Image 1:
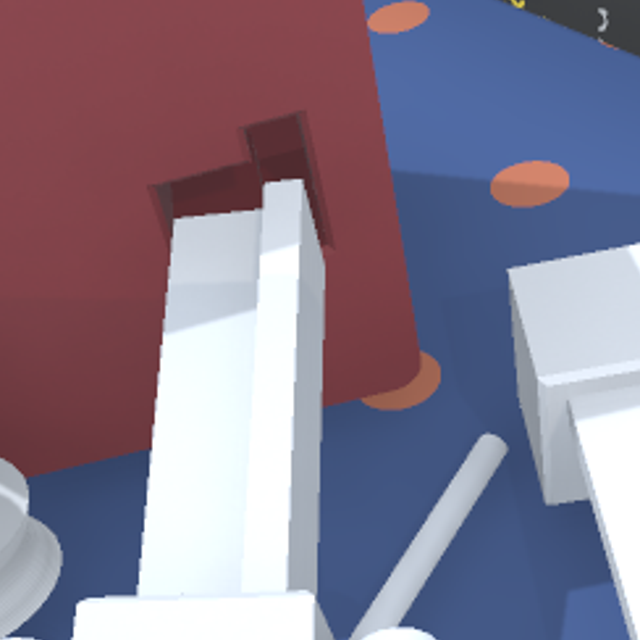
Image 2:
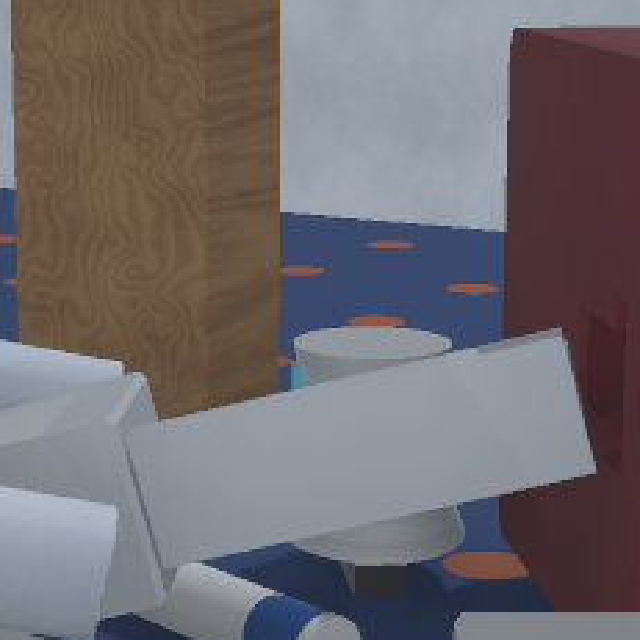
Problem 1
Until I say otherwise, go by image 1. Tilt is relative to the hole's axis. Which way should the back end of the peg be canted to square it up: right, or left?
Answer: It should be canted right.
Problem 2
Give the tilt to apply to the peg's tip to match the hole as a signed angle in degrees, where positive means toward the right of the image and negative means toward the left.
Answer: -10°
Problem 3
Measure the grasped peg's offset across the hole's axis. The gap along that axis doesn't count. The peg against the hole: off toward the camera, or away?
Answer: away
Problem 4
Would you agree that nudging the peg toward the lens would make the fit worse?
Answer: No
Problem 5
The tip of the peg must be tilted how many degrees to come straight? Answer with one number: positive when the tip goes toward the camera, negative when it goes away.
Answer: -16°
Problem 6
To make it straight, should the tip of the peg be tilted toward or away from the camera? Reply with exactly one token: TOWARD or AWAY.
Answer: AWAY
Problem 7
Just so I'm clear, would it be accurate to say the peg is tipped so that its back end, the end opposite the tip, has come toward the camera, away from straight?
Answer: No
